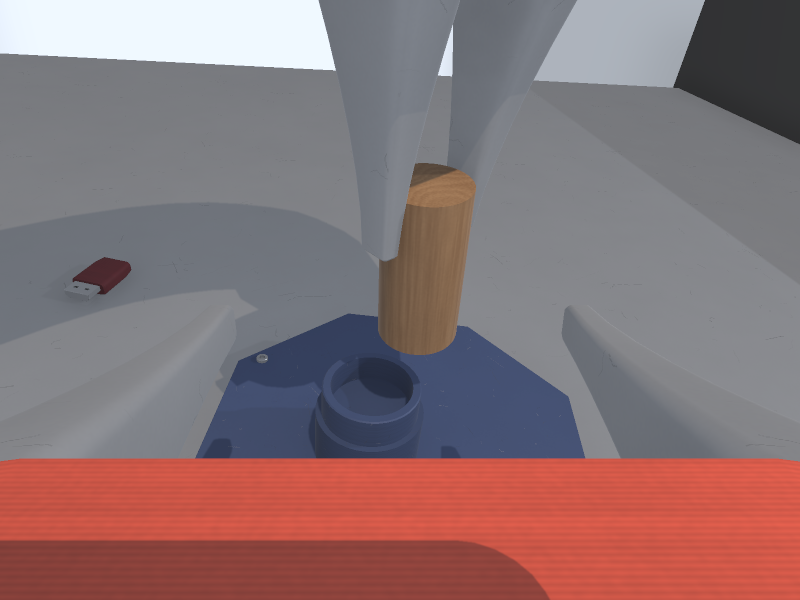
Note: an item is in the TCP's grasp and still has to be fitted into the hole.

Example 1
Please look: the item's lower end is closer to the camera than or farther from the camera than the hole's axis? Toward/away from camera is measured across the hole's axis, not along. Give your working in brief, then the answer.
Tip at [416, 327], hole at [372, 384]
Gap along the axis ≈ 22.4 mm
Pushed straight in, it lands at [409, 379]
Its miss has a component of 9.7 px farther from the camera
Scale that way ≈ 2.09 px/mm
Offset = 9.7 / 2.09 = 4.6 mm
Answer: farther
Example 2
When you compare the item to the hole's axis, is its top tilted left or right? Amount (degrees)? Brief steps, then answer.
Tip at [416, 327]
30 mm back along its center line: [423, 247]
If it were straight, that would be at [429, 244]
The difference has a component of 5.5 px left
At about 3.56 px/mm, that's 5.5 / 3.56 = 1.5 mm
Its top leans asin(1.5 / 30) = 3° that way, so its tip points right
Answer: 3 degrees left
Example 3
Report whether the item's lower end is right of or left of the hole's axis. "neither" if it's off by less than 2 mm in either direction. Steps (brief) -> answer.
Tip at [416, 327], hole at [372, 384]
Gap along the axis ≈ 22.4 mm
Pushed straight in, it lands at [409, 379]
Its miss has a component of 36.3 px right
Scale that way ≈ 3.0 px/mm
Offset = 36.3 / 3.0 = 12.1 mm
Answer: right
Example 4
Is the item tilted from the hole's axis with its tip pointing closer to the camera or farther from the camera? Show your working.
If it were straight, the item would be seen about 52° from end-on
It's seen about 49° from end-on
Its top leans 52 - 49 = 3° closer to the camera, so its tip points farther from the camera
Answer: farther
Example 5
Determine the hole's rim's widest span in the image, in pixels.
83
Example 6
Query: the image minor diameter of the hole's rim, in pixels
58
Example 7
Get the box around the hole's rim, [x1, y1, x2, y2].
[330, 357, 413, 415]
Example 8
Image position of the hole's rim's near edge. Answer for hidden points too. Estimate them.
[367, 415]
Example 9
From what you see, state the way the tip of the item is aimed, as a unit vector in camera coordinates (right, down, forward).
[-0.04, 0.78, 0.62]
